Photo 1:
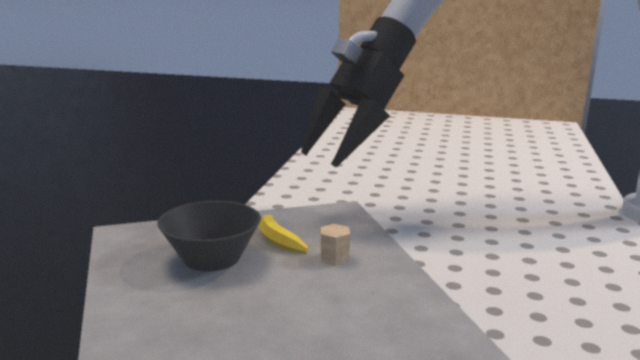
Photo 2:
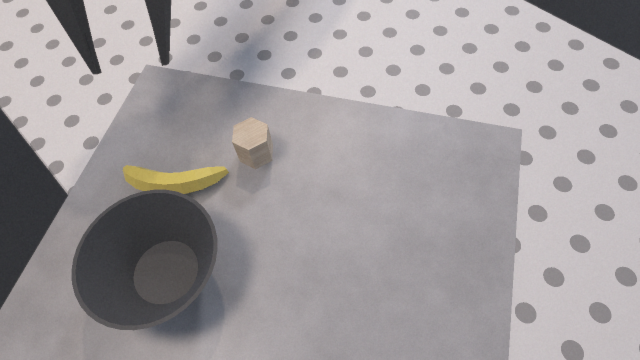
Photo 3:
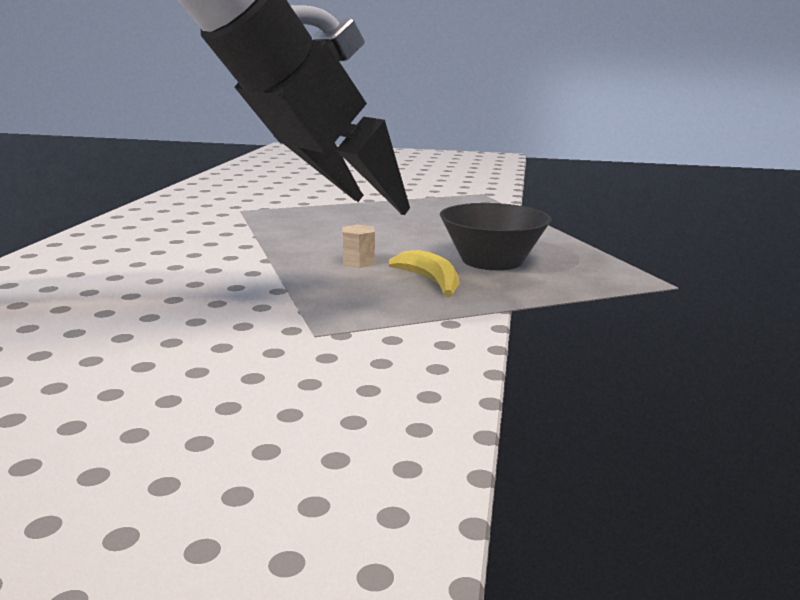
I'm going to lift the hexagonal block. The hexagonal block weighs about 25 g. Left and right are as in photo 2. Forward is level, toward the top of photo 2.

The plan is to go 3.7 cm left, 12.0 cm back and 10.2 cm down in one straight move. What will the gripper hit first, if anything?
The banana
